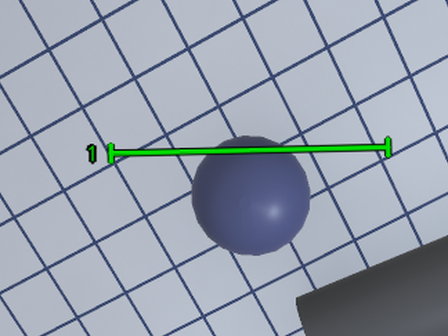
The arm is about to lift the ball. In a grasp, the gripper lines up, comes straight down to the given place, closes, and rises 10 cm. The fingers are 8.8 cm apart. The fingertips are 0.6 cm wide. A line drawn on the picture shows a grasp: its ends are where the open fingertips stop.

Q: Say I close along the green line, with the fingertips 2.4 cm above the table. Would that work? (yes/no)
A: no
